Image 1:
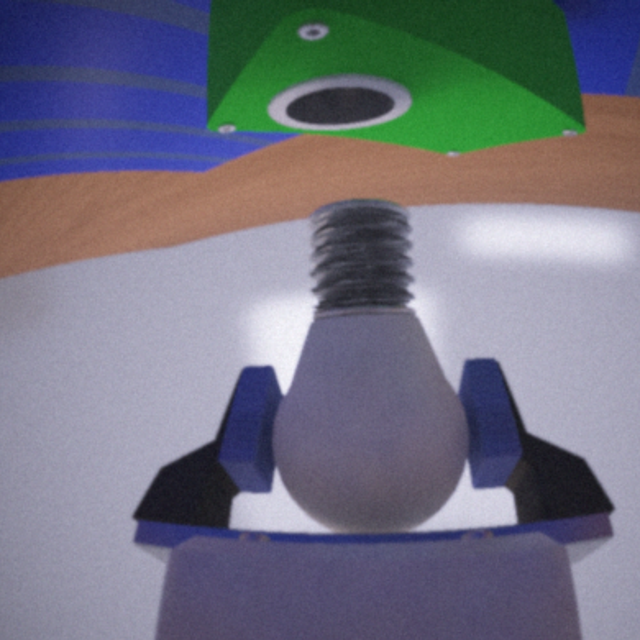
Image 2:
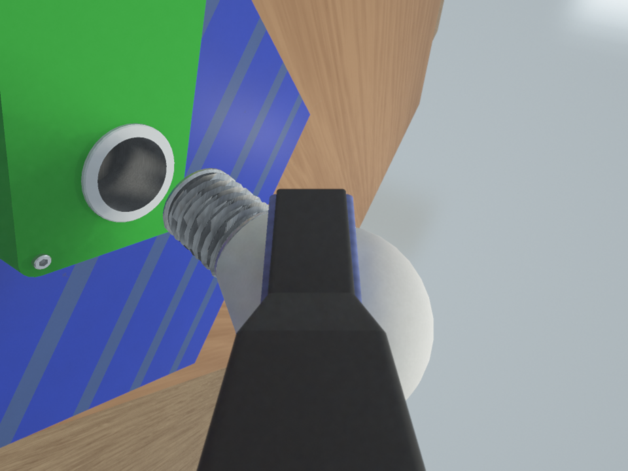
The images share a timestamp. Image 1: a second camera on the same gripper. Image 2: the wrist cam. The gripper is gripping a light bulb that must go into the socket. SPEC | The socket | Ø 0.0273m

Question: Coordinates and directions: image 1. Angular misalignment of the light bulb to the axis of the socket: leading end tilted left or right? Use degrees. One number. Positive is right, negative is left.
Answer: 1
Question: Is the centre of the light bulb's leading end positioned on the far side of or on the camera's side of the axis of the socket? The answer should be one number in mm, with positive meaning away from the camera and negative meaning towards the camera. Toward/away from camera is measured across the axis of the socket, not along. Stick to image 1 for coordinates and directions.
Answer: 0
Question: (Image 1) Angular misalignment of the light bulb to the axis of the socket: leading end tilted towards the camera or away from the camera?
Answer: Away
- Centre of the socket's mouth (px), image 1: [340, 108]
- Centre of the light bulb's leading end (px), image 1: [359, 215]
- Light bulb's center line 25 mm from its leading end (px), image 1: [364, 315]
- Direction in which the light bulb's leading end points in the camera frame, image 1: [-0.05, -0.99, -0.13]
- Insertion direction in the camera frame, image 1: [-0.06, -0.93, -0.36]
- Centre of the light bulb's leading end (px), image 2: [198, 202]
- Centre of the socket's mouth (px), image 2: [135, 175]
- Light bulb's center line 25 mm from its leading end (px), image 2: [251, 248]
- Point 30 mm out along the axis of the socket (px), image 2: [203, 208]
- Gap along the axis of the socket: 29 mm
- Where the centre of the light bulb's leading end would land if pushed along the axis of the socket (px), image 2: [131, 170]
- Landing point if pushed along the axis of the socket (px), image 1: [351, 107]
